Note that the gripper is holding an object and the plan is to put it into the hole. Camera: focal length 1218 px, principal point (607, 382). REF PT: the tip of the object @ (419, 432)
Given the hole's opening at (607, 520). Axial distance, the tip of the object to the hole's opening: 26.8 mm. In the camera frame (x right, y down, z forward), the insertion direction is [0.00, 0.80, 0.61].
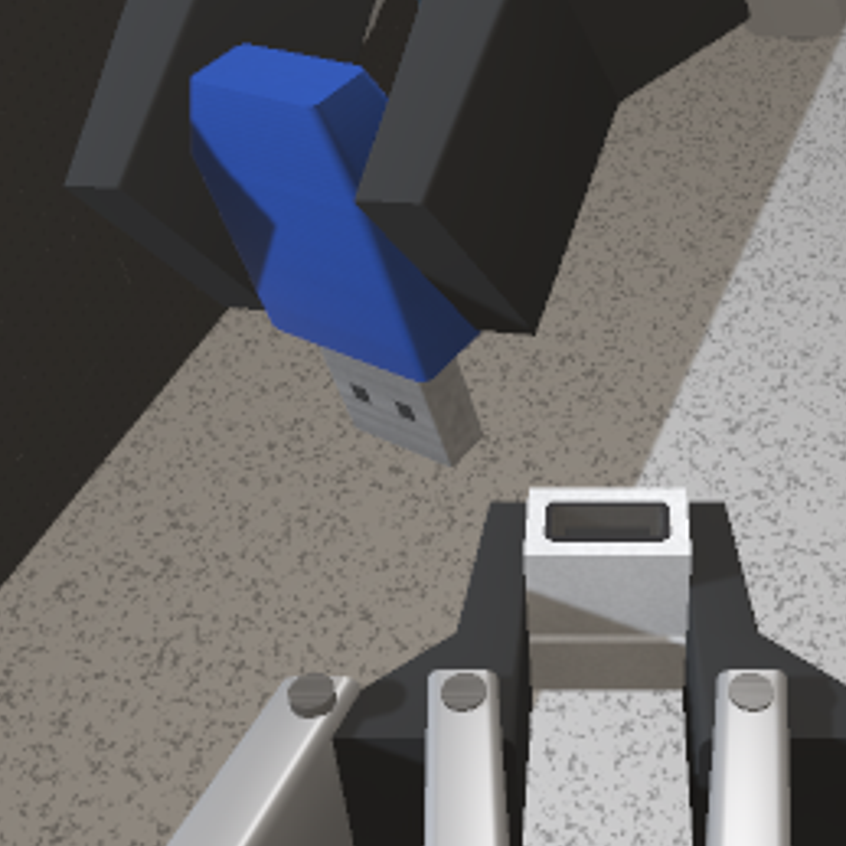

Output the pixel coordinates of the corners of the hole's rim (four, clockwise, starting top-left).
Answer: (553, 505), (661, 505), (663, 536), (551, 536)

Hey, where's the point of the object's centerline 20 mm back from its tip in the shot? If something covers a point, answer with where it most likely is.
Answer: (346, 251)

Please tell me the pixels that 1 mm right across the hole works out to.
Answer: 8.9

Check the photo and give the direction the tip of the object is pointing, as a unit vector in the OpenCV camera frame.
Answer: [0.18, 0.73, 0.66]

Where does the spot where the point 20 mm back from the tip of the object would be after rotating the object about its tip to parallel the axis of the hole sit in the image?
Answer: (395, 236)

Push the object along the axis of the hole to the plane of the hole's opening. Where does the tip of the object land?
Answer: (443, 635)

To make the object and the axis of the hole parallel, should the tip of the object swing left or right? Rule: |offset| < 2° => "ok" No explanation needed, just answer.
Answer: Left

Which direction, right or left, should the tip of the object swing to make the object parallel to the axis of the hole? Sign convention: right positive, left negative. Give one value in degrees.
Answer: -11

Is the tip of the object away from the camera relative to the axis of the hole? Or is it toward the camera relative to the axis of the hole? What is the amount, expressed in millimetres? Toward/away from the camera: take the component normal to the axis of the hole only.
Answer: 15.2 mm toward

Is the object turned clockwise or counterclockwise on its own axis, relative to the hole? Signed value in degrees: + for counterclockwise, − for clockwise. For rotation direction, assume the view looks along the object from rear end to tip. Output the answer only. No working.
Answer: -35

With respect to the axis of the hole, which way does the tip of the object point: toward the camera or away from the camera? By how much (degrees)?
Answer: 4° away

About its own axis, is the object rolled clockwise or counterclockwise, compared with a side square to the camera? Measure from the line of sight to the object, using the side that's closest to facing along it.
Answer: Counterclockwise

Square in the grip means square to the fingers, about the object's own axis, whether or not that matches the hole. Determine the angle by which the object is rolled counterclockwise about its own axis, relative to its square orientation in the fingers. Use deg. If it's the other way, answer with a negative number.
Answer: -15

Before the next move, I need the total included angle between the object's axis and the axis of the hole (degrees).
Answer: 11
